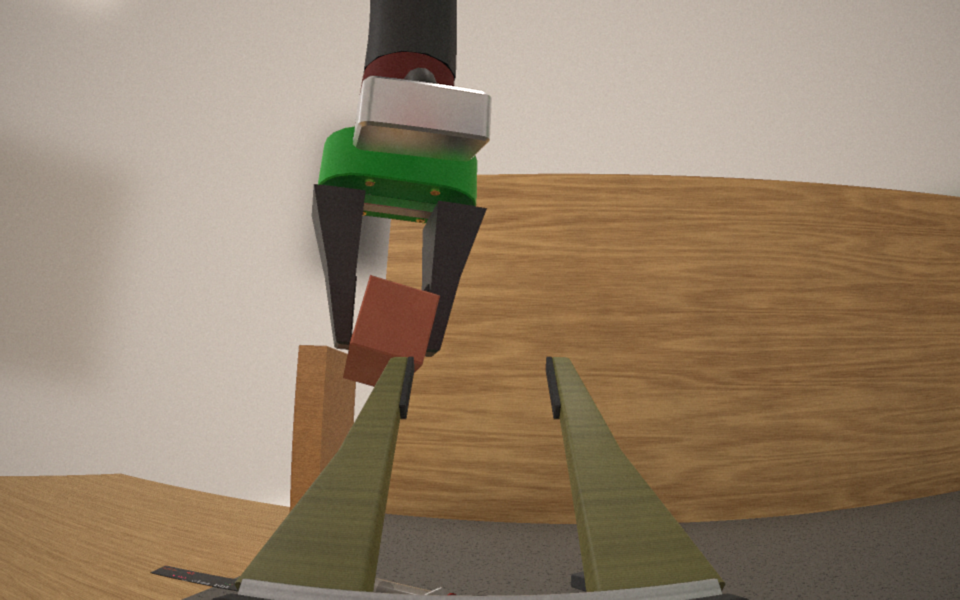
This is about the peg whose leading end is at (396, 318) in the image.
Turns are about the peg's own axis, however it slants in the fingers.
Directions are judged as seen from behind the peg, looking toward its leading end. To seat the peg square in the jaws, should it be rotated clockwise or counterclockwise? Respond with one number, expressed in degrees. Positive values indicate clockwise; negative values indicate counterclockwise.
12
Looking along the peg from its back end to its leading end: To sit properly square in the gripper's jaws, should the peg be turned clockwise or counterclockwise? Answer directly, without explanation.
Clockwise
